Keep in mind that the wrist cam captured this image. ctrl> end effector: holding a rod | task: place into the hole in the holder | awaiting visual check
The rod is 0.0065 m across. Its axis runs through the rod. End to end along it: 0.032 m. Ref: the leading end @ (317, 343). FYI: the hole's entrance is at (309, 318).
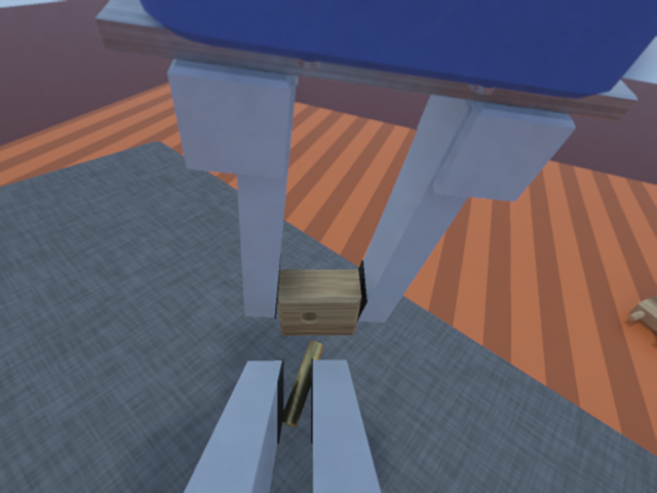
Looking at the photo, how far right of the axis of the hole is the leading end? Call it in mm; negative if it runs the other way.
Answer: +3.0
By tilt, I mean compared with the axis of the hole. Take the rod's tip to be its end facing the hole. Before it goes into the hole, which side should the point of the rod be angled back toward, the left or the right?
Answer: It should be angled back toward the left.
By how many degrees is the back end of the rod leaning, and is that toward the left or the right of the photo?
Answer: 19°, toward the left.
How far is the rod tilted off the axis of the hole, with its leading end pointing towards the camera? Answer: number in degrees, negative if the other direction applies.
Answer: +7
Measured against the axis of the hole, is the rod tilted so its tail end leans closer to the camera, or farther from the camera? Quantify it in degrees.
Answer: 7 deg farther
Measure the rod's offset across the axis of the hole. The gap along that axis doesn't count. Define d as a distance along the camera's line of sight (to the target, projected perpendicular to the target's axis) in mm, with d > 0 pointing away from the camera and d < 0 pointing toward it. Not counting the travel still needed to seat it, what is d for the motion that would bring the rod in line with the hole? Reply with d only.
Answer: -2.7
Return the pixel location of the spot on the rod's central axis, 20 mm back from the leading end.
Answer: (299, 392)
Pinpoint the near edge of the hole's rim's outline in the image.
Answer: (309, 313)
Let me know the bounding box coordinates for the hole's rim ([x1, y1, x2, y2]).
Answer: [301, 313, 318, 322]
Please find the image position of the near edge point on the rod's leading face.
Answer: (316, 341)
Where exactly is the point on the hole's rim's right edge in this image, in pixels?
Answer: (318, 317)
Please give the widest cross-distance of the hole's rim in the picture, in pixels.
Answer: 16
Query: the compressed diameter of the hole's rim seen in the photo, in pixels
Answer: 9
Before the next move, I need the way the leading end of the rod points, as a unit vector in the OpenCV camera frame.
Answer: [0.31, -0.75, 0.59]
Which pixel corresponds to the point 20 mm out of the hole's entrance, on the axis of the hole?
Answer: (309, 362)
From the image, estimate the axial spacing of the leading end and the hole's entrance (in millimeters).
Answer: 10.6
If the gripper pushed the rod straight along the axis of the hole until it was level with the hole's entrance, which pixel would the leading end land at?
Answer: (316, 321)
